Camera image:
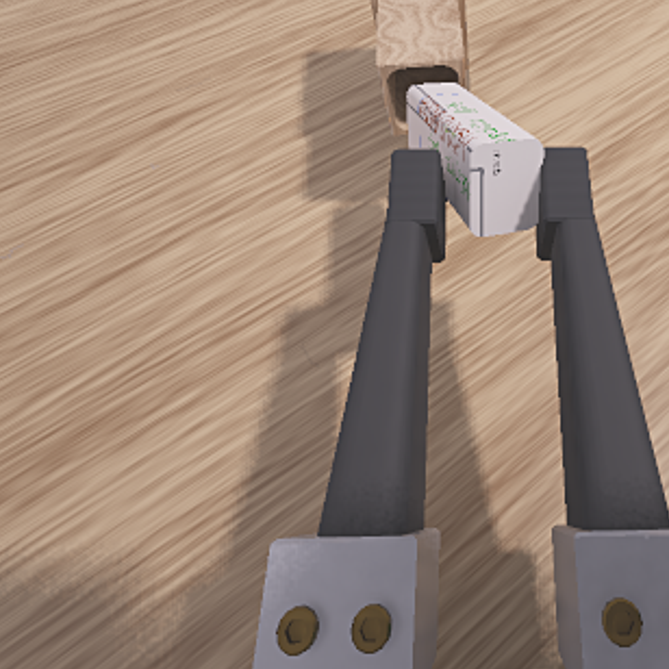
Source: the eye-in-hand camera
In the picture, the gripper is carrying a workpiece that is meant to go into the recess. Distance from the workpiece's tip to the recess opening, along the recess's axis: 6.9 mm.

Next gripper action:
Tilt the workpiece's back end 14° to the left and 29° further from the camera, pivoting on its tip. Twist it 9° anticlockwise, as seen from its back end. Move the workpiece 1.9 mm to the left. Then slide it straight in.
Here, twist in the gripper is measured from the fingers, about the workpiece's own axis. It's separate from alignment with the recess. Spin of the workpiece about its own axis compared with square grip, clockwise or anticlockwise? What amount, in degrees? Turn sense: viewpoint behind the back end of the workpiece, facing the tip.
clockwise, 2°
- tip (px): (435, 119)
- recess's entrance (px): (426, 99)
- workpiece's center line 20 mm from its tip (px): (460, 143)
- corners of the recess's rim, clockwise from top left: (384, 69), (458, 63), (463, 126), (397, 132)
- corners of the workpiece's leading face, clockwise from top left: (406, 85), (461, 81), (461, 150), (409, 155)
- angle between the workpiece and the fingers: 42°
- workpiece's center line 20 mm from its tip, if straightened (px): (439, 183)
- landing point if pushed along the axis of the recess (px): (433, 99)
